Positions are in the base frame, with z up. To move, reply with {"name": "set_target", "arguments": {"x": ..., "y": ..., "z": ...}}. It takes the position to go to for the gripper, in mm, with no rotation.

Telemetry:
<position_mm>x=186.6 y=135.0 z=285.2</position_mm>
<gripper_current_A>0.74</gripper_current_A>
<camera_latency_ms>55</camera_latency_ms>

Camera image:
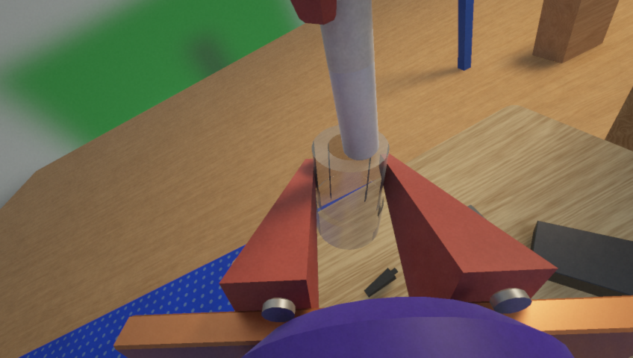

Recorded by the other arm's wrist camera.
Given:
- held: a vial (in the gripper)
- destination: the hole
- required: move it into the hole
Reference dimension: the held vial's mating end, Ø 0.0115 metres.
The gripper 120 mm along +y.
{"name": "set_target", "arguments": {"x": 186.6, "y": 255.0, "z": 285.2}}
